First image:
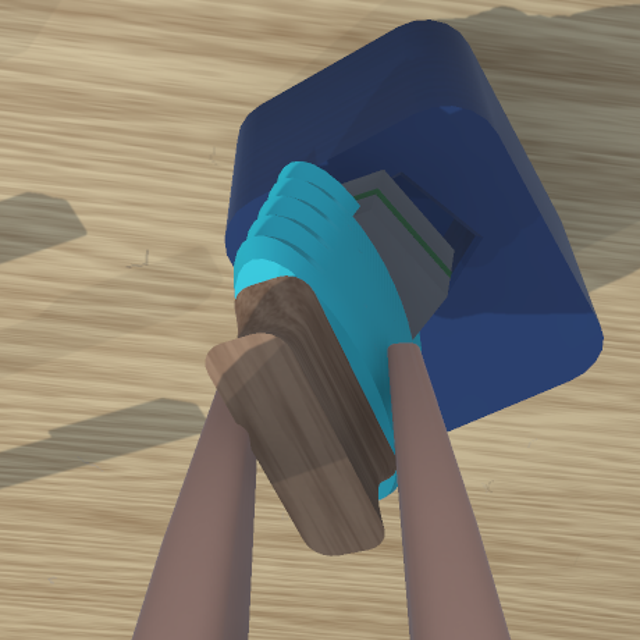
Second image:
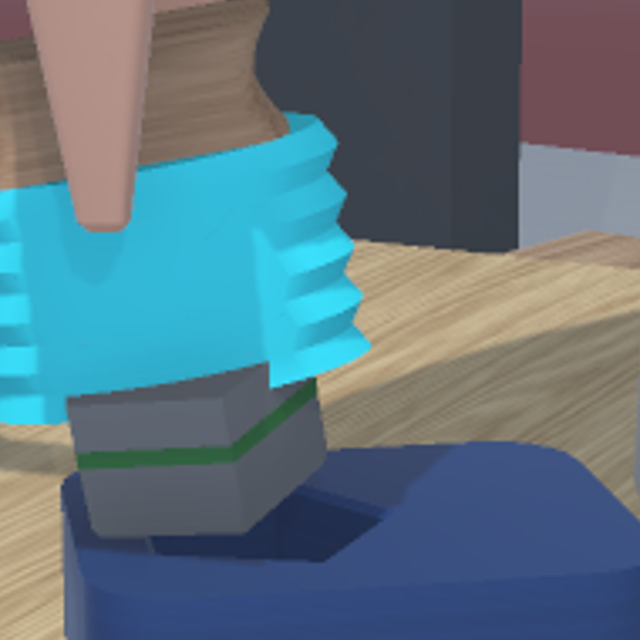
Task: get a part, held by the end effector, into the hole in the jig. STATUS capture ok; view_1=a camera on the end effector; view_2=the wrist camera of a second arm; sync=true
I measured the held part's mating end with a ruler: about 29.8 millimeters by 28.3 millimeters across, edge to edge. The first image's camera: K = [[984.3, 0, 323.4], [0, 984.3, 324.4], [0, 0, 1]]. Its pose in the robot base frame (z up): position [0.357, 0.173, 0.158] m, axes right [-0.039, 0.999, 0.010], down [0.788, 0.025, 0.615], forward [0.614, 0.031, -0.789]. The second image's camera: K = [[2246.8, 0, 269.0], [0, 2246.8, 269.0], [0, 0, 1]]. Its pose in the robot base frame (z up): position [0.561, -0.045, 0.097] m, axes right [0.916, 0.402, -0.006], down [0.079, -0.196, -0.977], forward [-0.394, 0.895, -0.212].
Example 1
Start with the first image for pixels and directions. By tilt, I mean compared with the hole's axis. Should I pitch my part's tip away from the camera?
No.

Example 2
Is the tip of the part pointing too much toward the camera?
No

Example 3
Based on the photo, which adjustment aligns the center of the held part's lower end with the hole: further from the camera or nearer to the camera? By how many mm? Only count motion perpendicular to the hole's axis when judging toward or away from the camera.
further, 5.6 mm

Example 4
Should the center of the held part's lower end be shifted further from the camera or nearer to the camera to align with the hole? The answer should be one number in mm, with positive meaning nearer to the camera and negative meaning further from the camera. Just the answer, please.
-5.6

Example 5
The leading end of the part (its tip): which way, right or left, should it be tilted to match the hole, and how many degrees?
Left, 10.2°

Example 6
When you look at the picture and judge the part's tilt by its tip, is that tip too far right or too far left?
The tip is too far right.

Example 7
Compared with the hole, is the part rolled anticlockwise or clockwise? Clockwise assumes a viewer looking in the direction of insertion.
clockwise

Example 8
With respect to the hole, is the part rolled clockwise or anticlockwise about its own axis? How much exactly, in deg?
clockwise, 6.1°

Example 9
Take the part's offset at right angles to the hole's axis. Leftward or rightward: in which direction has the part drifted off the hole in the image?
Leftward

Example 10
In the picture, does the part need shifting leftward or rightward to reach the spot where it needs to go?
It needs shifting rightward.
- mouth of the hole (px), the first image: (388, 255)
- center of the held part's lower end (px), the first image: (363, 247)
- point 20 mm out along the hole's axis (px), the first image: (395, 323)
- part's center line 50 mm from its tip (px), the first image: (307, 423)
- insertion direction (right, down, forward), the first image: [-0.01, -0.61, 0.79]
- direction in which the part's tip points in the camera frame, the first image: [0.18, -0.53, 0.83]
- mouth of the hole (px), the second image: (255, 519)
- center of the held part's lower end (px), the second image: (200, 486)
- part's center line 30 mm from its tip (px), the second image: (153, 252)
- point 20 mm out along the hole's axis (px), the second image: (254, 358)
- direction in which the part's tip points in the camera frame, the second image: [0.17, 0.92, 0.34]
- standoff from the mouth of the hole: 5.0 mm
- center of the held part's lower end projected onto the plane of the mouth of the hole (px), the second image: (200, 526)
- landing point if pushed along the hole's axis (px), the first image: (362, 231)

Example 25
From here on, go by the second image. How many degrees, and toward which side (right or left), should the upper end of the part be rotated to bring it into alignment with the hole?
9.4° to the right

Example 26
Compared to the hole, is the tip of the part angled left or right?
Right.
